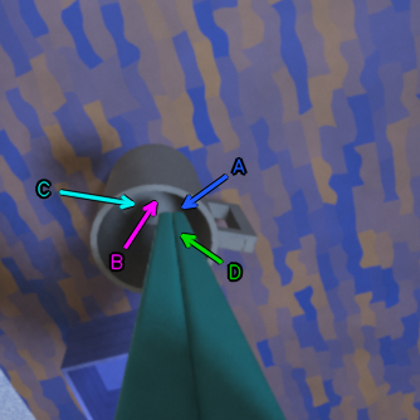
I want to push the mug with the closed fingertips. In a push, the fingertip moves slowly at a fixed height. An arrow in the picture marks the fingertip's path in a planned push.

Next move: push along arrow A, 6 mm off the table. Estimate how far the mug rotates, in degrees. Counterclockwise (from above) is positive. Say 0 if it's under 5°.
-29
